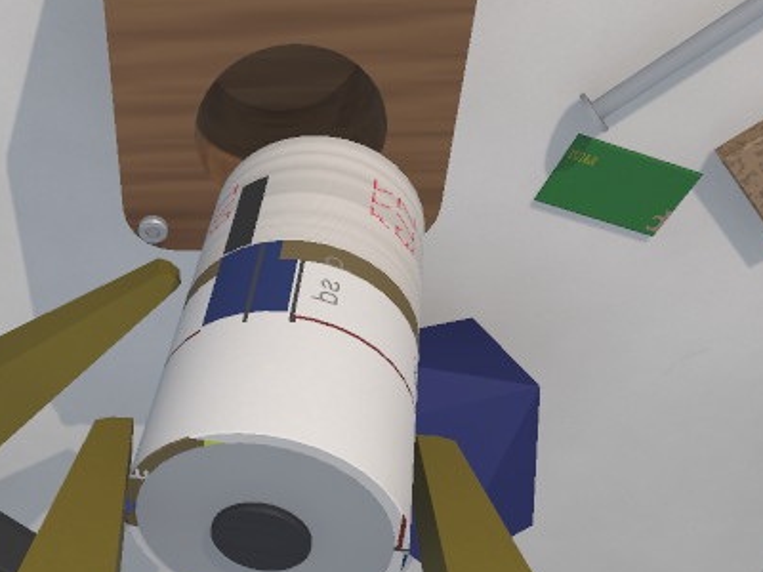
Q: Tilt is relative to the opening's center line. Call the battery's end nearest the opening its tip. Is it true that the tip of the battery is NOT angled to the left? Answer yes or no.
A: yes
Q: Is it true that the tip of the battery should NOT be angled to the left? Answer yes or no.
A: no
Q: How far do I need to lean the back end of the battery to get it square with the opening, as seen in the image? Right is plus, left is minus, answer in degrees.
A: 9°
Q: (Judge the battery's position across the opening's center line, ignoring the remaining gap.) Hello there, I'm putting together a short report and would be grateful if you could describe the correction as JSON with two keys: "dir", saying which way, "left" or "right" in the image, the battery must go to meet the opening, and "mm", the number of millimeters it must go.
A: {"dir": "left", "mm": 3.2}
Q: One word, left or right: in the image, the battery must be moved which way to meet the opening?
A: left
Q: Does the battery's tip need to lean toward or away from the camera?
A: It needs to lean toward the camera.
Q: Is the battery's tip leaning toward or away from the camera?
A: It's leaning away from the camera.
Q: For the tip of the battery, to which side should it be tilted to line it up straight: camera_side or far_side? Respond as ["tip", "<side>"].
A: ["tip", "camera_side"]
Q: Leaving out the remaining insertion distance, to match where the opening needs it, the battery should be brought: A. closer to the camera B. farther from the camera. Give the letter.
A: A
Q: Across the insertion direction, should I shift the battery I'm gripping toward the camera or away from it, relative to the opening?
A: I should shift it toward the camera.
